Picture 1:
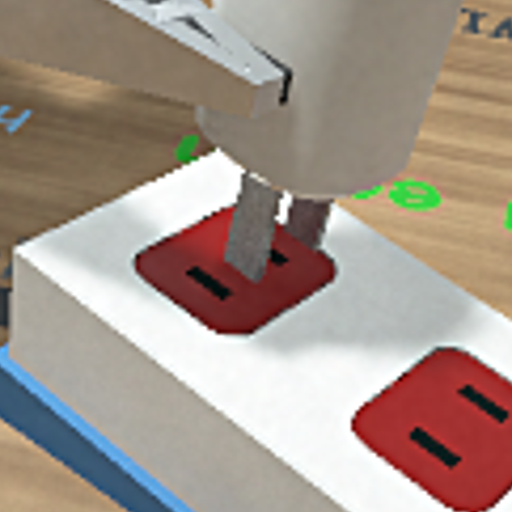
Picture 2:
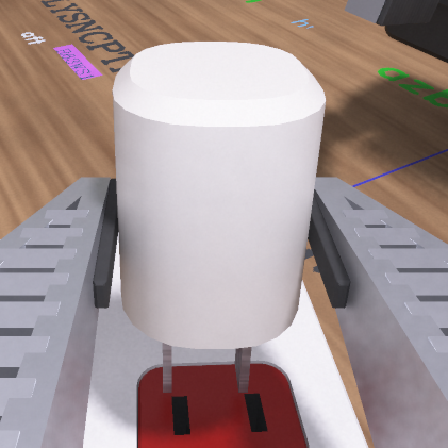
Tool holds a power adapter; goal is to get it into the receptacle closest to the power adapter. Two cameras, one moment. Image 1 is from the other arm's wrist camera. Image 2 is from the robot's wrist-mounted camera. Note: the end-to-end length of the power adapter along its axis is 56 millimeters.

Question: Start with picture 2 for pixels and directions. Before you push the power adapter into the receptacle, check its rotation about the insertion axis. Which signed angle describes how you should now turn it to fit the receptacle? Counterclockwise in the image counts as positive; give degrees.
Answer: +2.7°
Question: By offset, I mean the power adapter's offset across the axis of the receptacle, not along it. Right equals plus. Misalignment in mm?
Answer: -3 mm
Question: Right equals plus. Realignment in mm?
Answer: 3 mm
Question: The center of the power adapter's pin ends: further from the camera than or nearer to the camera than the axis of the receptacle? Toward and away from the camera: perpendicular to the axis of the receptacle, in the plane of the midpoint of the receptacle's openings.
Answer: Further
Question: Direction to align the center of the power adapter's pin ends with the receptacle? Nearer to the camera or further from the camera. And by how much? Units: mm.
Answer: 4 mm nearer
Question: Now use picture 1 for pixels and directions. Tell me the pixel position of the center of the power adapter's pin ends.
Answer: [272, 255]
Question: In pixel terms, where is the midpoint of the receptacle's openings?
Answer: [238, 266]
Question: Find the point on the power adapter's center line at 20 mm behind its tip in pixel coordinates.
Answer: [302, 137]
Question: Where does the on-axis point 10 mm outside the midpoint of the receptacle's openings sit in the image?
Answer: [250, 211]
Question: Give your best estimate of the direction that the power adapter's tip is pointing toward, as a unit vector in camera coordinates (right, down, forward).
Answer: [-0.19, 0.68, 0.71]
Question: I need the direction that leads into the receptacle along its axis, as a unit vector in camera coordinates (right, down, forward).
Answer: [-0.20, 0.68, 0.71]
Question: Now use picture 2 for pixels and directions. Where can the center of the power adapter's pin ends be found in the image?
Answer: [204, 379]
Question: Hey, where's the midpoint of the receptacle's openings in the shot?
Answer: [218, 413]
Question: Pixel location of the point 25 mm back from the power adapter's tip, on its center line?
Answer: [208, 262]
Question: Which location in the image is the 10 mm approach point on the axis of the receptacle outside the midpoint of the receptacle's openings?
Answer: [220, 370]
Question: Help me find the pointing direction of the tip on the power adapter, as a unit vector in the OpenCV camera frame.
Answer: [0.00, 0.90, 0.44]
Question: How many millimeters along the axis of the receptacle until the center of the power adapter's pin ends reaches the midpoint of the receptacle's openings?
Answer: 4 mm
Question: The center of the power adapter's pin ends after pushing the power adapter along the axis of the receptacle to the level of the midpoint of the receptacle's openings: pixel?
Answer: [203, 394]
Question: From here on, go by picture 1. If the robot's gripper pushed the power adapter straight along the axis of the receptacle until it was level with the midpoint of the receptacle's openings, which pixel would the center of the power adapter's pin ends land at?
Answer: [267, 274]
